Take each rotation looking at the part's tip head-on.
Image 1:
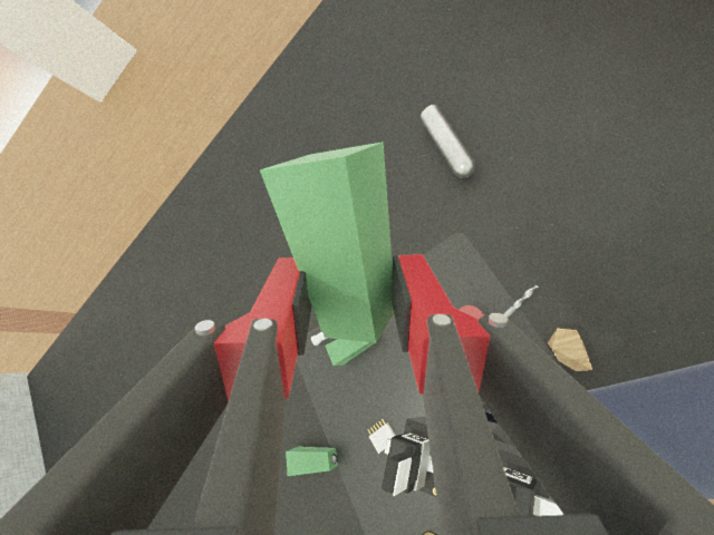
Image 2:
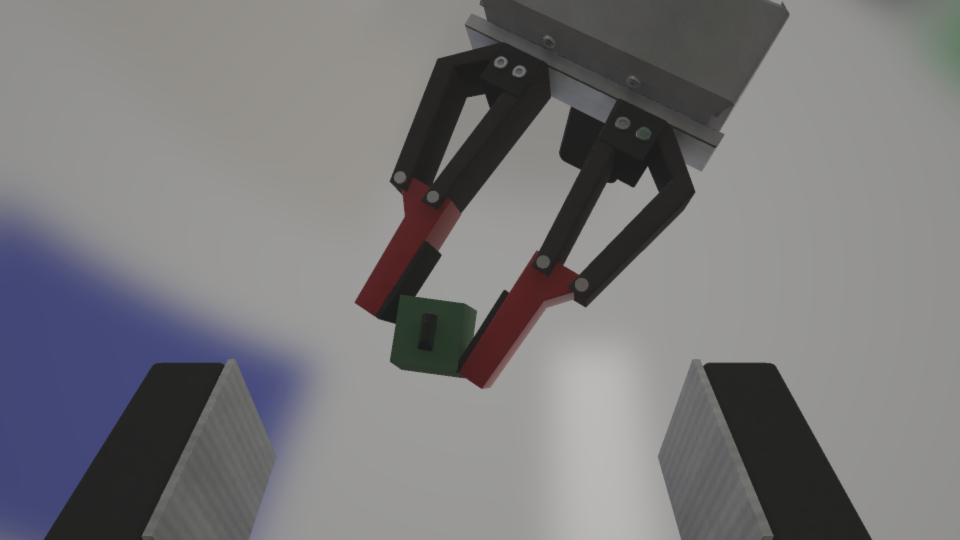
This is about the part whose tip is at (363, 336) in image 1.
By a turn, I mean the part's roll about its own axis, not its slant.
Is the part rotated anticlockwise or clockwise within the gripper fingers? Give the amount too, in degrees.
anticlockwise, 26°
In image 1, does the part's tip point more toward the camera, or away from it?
away
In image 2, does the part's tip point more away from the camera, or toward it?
toward
